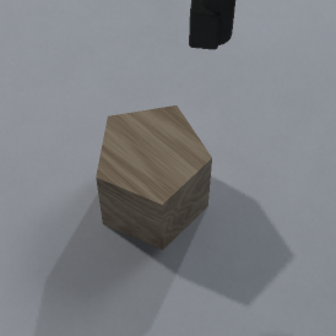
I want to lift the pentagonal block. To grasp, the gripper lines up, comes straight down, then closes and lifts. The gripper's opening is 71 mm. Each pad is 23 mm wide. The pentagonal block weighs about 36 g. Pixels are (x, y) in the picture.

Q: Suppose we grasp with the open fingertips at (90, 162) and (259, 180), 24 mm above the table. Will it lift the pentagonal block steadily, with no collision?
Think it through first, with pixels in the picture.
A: Way in: clear.
The fingers overlap it by 18 mm from their tips.
Width at the pads: 43 mm
Once gripped, the pads press on it head-on.
Weight: about 36 g
Center of mass: (151, 176), 2 mm horizontally from the middle of where it's gripped
The pads can hold that.
Answer: Yes.
